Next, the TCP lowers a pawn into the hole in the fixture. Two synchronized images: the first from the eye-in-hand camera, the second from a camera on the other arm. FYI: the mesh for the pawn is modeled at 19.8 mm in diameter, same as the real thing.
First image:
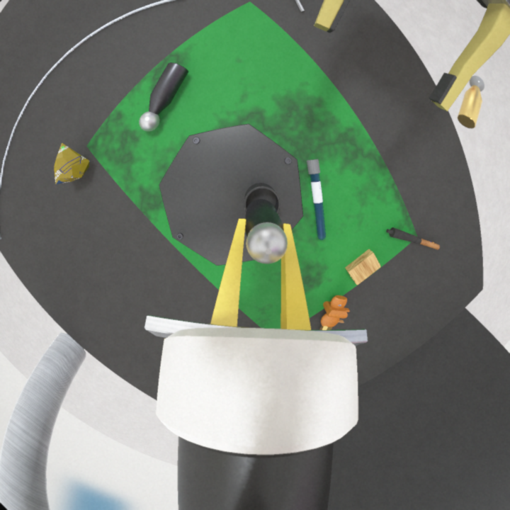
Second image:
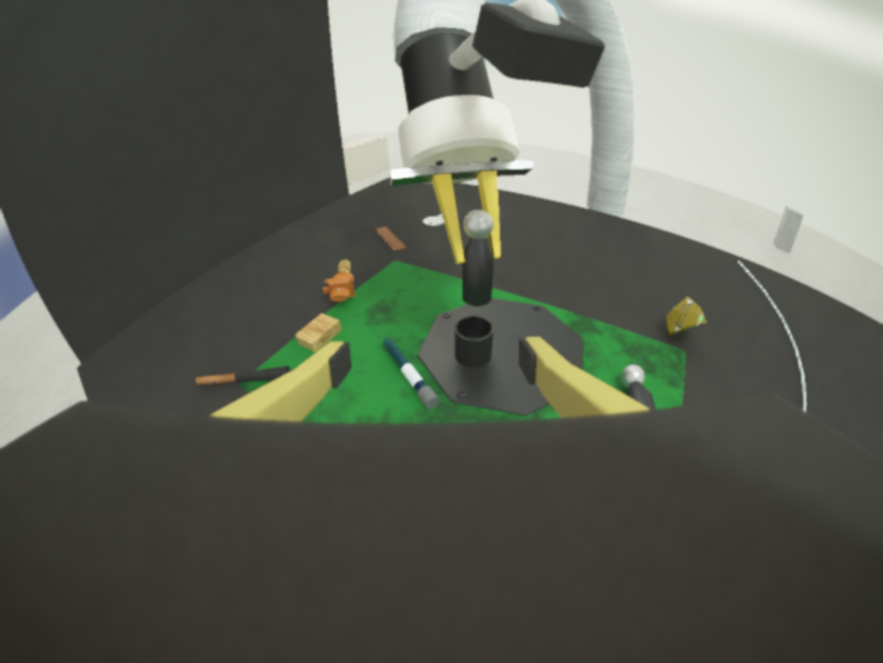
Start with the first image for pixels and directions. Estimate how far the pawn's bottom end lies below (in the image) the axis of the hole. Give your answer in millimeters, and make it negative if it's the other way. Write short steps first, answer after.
Leading end at (260, 213), hole at (262, 204)
Gap along the axis ≈ 23.1 mm
Pushed straight in, it lands at (259, 206)
Its miss has a component of 1.9 px down in the image
Scale that way ≈ 1.3 px/mm
Offset = 1.9 / 1.3 = 1.5 mm
=> 1.5
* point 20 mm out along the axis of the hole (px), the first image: (263, 210)
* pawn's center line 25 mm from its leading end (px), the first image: (263, 224)
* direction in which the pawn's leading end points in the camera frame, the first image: [-0.04, -0.40, 0.92]
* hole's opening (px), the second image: (474, 327)
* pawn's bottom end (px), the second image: (476, 298)
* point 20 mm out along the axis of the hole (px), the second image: (474, 303)
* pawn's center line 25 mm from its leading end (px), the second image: (477, 265)
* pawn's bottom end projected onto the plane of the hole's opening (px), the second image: (476, 325)
